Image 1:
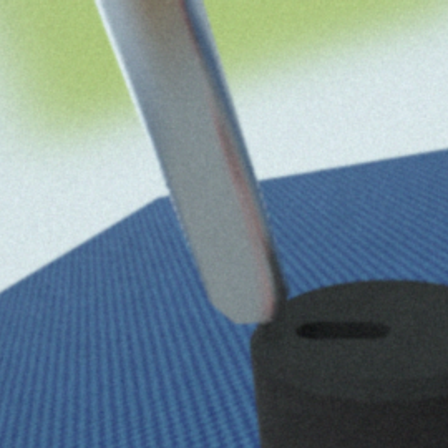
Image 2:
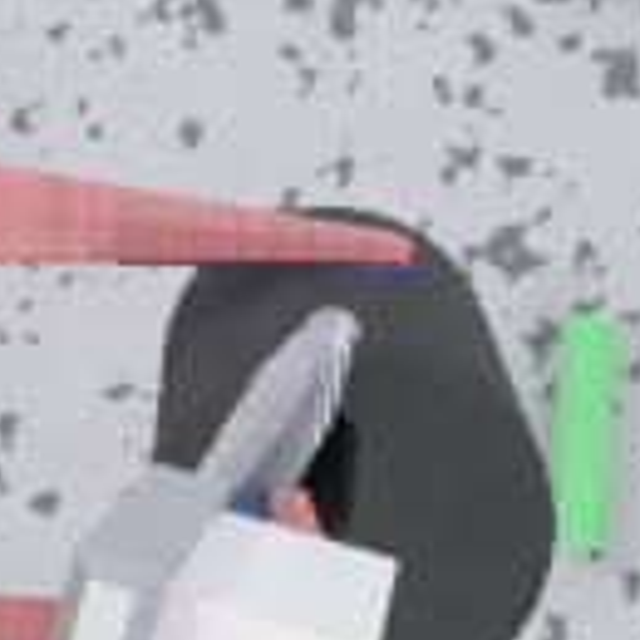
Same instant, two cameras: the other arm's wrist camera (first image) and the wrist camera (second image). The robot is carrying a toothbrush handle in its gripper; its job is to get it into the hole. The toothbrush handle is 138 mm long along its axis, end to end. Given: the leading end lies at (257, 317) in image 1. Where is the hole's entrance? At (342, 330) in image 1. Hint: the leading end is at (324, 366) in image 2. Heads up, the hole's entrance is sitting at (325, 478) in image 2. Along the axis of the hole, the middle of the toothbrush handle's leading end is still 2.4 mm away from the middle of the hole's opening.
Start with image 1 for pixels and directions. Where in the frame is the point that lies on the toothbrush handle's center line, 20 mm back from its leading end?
(213, 189)
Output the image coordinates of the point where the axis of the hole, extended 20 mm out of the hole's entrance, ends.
(337, 197)
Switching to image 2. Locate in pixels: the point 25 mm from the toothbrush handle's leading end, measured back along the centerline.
(304, 393)
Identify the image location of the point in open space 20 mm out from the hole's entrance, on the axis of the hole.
(333, 548)
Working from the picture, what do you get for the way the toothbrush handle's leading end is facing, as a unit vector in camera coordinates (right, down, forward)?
[0.10, -0.11, 0.99]
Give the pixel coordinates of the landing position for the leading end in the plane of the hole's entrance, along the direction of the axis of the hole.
(323, 359)
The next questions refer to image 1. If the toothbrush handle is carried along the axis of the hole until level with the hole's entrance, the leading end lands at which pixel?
(258, 332)
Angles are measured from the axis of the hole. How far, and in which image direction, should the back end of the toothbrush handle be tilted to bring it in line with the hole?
12° to the right
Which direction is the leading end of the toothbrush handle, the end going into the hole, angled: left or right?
right
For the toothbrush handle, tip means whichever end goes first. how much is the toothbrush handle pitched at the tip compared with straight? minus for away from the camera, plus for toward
-5°
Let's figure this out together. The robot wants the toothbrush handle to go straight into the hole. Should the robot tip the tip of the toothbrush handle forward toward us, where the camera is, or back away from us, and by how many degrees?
Forward toward us, 5 degrees.
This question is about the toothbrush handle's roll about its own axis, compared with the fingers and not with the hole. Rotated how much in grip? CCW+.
-15°
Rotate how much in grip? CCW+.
+15°
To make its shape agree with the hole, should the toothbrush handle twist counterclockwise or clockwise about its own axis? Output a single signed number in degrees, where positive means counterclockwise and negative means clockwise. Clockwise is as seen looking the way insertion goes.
13
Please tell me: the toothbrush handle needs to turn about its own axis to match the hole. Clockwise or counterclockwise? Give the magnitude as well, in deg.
13° counterclockwise
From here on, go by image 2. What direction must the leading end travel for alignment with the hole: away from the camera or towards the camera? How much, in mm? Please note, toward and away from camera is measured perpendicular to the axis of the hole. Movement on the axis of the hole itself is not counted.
13 mm away
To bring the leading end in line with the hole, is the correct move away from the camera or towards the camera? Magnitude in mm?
13 mm away
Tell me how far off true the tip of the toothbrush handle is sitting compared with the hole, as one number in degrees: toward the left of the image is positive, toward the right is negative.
-5°
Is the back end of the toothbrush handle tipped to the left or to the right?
left
